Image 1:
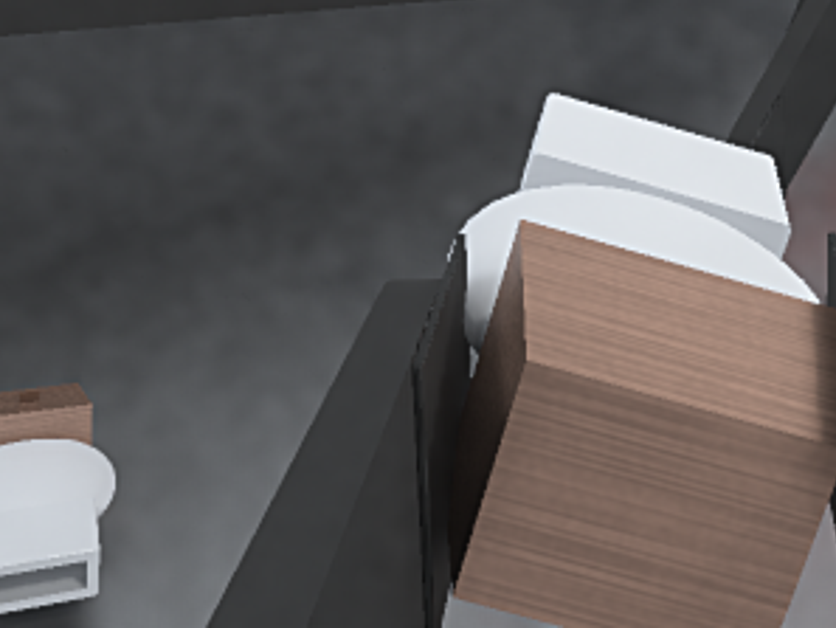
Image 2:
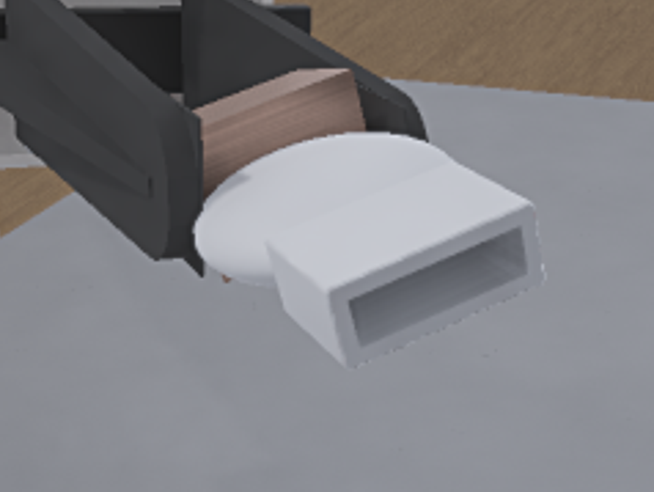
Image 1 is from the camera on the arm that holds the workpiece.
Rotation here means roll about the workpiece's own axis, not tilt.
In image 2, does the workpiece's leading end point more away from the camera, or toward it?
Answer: Toward

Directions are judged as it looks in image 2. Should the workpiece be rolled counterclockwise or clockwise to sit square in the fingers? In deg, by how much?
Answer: Clockwise, 17°
